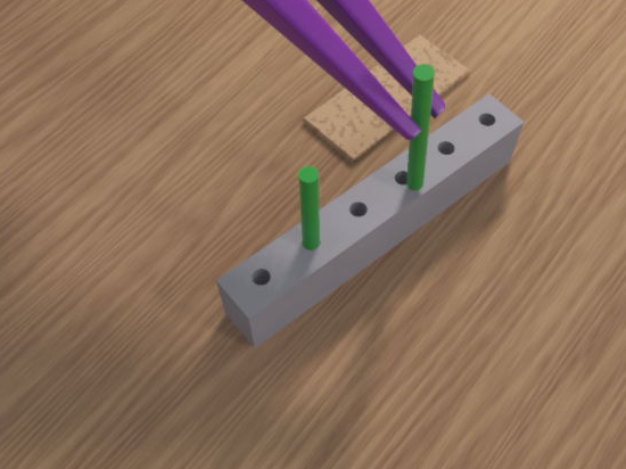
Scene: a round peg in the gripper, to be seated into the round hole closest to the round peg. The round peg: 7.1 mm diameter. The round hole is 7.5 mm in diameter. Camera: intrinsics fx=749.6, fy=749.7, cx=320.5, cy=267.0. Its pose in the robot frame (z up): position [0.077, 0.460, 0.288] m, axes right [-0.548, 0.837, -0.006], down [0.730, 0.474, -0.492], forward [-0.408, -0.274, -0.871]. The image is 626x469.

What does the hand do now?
Swing the round peg's top 2.9 degrees right and 4.3 degrees away from the camera, pivoting on its bottom. Shift the round peg 5.2 mm left and 4.0 mm away from the camera. Then guide it straight in.
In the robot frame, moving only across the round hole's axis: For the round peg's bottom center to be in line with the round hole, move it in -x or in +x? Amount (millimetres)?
-x, 1.7 mm
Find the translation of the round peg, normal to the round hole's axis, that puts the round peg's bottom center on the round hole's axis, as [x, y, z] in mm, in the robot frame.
[-1.7, -6.3, 0.0]
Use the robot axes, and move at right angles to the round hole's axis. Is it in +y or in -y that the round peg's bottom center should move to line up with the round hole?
-y
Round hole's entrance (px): (403, 178)
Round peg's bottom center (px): (415, 183)
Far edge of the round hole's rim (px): (404, 170)
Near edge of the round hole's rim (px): (402, 185)
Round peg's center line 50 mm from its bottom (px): (421, 108)
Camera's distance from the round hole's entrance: 32.2 cm
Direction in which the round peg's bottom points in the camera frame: [0.07, 0.43, 0.90]
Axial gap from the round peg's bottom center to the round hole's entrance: 2.7 mm
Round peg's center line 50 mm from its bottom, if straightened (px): (429, 101)
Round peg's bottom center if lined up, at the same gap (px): (403, 174)
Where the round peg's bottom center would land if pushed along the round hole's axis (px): (414, 187)
